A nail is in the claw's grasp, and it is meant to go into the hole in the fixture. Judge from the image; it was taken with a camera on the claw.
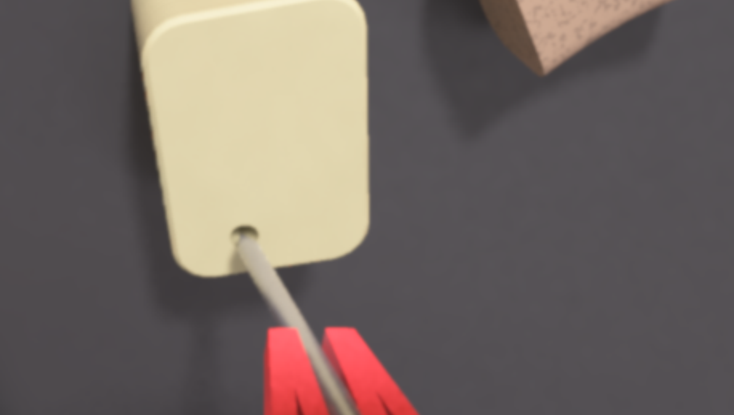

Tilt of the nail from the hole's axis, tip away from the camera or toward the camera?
away

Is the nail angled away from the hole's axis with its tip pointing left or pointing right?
left

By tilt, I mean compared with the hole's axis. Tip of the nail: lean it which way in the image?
Right
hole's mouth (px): (244, 236)
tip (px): (241, 235)
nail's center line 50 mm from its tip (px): (332, 395)
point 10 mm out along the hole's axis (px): (254, 271)
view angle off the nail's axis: 27°
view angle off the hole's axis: 39°

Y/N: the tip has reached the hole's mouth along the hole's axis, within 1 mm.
yes
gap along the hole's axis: 0.2 mm
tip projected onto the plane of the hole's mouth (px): (240, 235)
